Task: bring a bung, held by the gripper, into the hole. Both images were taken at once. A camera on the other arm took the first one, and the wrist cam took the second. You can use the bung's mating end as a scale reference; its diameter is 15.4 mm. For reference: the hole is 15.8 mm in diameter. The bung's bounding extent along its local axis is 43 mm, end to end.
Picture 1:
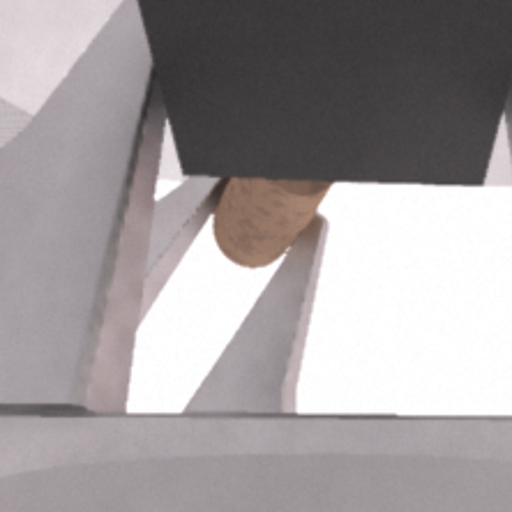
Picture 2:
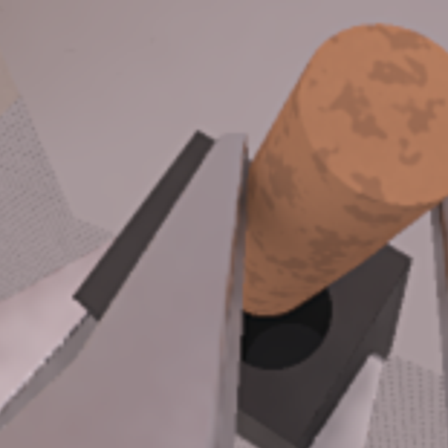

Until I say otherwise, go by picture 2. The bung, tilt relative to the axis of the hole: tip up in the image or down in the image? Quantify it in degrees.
1° down

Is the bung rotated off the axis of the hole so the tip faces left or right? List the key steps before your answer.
Tip at x=264, y=260
30 mm back along its center line: x=343, y=169
If it were straight, that would be at x=241, y=169
The difference has a component of 101.8 px right
At about 10.8 px/mm, that's 101.8 / 10.8 = 9.4 mm
Its rear end leans asin(9.4 / 30) = 18° that way, so its tip points left
Final answer: Left

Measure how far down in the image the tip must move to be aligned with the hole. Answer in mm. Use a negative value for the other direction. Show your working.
Tip at x=264, y=260, hole at x=273, y=310
Gap along the axis ≈ 17.9 mm
Pushed straight in, it lands at x=273, y=297
Its miss has a component of 13.5 px up in the image
Scale that way ≈ 7.32 px/mm
Offset = 13.5 / 7.32 = 1.8 mm
Final answer: 1.8

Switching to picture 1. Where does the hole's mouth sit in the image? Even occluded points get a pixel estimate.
x=290, y=90

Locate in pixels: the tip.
x=302, y=151

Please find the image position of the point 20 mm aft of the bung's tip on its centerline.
x=276, y=189

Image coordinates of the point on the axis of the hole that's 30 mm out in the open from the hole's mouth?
x=297, y=199

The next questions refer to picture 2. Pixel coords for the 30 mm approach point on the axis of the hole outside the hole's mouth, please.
x=256, y=245

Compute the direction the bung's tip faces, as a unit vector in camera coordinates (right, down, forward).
[-0.31, 0.41, 0.86]

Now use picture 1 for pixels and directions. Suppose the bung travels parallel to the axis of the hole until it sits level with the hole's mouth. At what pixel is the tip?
x=298, y=81

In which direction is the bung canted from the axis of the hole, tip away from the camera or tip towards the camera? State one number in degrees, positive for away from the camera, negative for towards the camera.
-13
